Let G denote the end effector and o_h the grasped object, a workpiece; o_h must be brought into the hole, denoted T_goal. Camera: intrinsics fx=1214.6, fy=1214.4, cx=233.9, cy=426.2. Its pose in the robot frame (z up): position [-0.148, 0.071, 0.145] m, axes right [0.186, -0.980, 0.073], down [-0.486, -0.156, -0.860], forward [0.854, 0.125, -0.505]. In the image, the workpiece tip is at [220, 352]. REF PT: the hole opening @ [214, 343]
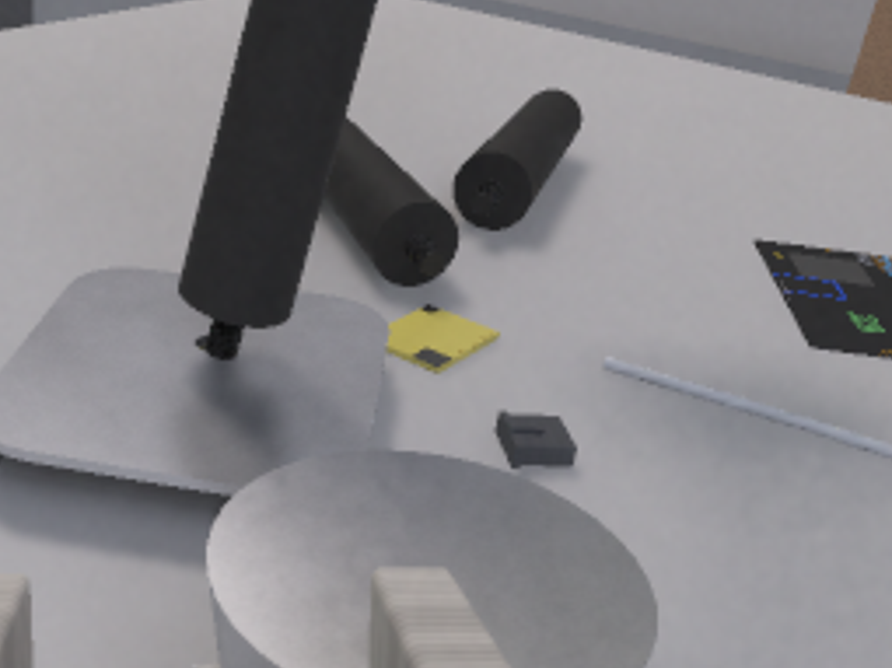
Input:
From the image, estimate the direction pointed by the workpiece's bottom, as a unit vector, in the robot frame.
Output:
[-0.01, 0.16, -0.99]
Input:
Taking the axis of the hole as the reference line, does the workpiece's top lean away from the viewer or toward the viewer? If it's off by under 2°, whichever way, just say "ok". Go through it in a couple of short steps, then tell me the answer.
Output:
If it were straight, the workpiece would be seen about 63° from end-on
It's seen about 63° from end-on
Its top leans 63 - 63 = 0°
Answer: ok
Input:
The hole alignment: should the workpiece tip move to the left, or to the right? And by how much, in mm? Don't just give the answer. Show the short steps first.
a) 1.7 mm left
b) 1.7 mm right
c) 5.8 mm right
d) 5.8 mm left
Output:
Bottom at [220, 352], hole at [214, 343]
Gap along the axis ≈ 0.7 mm
Pushed straight in, it lands at [220, 355]
Its miss has a component of 7.0 px to the right
Scale that way ≈ 4.19 px/mm
Offset = 7.0 / 4.19 = 1.7 mm
Answer: a
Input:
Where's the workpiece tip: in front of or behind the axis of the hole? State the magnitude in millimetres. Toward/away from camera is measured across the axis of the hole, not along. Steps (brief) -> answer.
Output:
Bottom at [220, 352], hole at [214, 343]
Gap along the axis ≈ 0.7 mm
Pushed straight in, it lands at [220, 355]
Its miss has a component of 11.3 px toward the viewer
Scale that way ≈ 1.89 px/mm
Offset = 11.3 / 1.89 = 6.0 mm
Answer: in front, 6.0 mm
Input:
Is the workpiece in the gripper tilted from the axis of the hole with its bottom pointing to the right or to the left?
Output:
left
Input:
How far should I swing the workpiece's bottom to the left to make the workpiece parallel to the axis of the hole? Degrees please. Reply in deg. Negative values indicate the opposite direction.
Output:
-9
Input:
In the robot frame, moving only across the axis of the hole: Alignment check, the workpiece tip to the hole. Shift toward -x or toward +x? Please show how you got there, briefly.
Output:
Move to the right ≈ -1.7 mm, along [0.17, -0.99, 0.00]
Move away from the viewer ≈ 5.9 mm, along [0.99, 0.17, 0.00]
x: -1.7 × 0.17 + 5.9 × 0.99 = 5.6 mm
Answer: +x
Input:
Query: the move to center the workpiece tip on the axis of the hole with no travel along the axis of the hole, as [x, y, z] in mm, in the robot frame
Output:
[5.6, 2.6, 0.0]
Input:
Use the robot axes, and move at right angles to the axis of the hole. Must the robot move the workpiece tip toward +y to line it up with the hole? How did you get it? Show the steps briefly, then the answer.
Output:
Move to the right ≈ -1.7 mm, along [0.17, -0.99, 0.00]
Move away from the viewer ≈ 5.9 mm, along [0.99, 0.17, 0.00]
y: -1.7 × -0.99 + 5.9 × 0.17 = 2.7 mm
Answer: yes
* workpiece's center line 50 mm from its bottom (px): [273, 152]
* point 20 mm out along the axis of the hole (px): [219, 266]
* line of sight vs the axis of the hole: 63°
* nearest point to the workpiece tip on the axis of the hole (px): [214, 341]
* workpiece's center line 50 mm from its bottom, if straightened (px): [236, 146]
